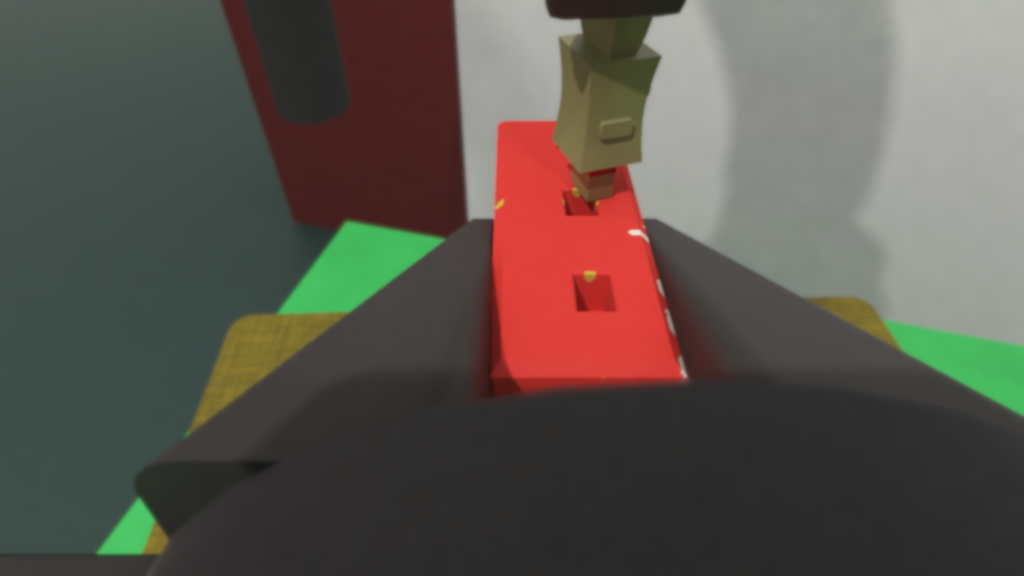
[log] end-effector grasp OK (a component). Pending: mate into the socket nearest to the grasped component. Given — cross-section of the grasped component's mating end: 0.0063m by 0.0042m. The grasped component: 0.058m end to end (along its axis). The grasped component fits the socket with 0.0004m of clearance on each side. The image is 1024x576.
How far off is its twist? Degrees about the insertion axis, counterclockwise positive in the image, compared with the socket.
+19
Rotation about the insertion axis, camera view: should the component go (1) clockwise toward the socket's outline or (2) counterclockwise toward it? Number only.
1
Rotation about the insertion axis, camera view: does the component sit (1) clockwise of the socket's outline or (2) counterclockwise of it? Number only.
2
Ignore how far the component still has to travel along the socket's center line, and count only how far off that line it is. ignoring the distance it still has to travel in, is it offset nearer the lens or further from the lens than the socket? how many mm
further from the lens, 3.3 mm
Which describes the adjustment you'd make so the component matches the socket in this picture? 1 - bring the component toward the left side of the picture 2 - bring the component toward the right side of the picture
1
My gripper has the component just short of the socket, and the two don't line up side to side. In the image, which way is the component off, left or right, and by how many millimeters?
Right, 1.4 mm
